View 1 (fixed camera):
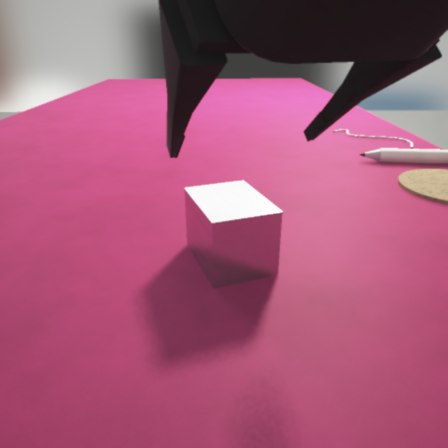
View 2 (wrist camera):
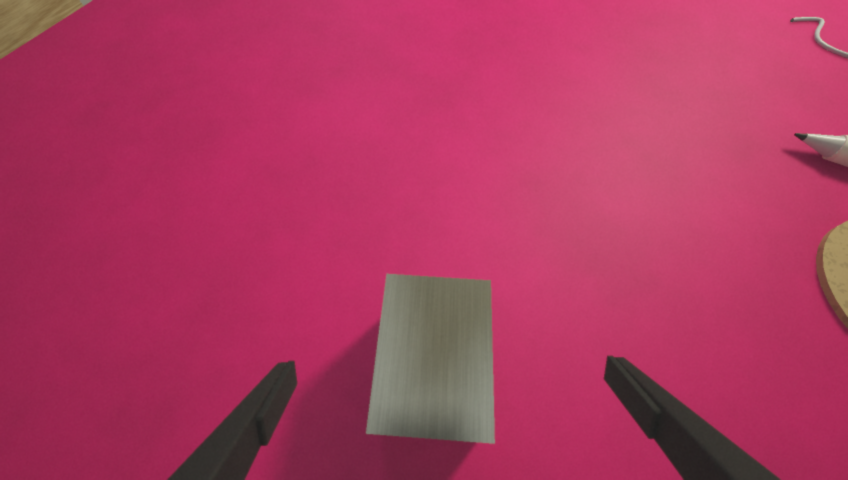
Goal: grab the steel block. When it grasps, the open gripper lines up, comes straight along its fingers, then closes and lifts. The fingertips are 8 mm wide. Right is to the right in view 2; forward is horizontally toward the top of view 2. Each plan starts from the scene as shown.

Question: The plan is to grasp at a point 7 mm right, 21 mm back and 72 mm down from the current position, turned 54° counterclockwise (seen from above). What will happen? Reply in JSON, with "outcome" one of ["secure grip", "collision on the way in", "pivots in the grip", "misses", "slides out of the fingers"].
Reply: {"outcome": "slides out of the fingers"}

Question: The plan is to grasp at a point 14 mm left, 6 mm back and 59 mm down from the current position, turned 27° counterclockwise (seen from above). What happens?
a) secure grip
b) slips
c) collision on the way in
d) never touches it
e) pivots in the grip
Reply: b

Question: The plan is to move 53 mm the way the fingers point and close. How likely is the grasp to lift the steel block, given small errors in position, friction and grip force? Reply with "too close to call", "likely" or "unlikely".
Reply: too close to call

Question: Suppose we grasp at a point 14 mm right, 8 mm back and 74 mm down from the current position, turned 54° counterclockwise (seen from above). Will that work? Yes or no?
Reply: No

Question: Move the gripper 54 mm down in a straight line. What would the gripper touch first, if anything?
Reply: Nothing

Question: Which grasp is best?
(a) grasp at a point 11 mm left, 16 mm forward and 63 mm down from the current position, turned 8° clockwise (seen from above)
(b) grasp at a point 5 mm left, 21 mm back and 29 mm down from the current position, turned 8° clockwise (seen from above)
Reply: (a)

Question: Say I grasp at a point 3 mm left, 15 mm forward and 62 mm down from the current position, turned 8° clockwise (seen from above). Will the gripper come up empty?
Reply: No

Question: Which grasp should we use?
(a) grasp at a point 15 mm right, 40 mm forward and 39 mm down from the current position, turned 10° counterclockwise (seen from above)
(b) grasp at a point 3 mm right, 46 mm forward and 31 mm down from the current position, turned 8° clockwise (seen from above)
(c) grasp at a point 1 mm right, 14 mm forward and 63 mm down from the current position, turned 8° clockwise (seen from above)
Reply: (c)

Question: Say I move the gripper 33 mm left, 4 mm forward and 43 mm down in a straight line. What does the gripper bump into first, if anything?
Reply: The steel block

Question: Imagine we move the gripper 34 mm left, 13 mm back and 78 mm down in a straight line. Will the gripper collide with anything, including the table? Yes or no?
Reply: Yes

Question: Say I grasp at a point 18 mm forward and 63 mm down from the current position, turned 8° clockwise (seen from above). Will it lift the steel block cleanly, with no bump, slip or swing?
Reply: Yes.
